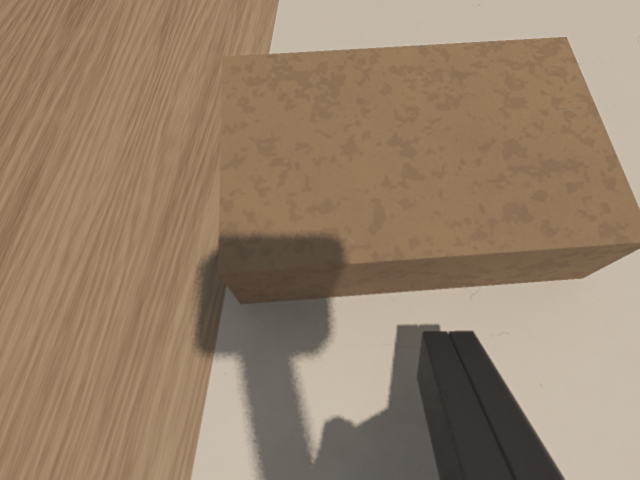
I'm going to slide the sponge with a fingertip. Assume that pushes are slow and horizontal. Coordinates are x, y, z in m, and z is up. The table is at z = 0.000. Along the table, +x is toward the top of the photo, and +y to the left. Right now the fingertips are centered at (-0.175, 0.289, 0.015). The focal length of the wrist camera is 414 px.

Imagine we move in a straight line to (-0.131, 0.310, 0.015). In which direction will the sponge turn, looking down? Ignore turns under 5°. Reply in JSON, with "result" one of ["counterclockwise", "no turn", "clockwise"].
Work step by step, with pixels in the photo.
The push goes from (444, 355) to (354, 196).
In the photo, it goes mostly up.
The center of mass is at (405, 169).
The push's line passes left of the center of mass.
Pushing up, left of the center of mass, turns it clockwise.
Answer: {"result": "clockwise"}
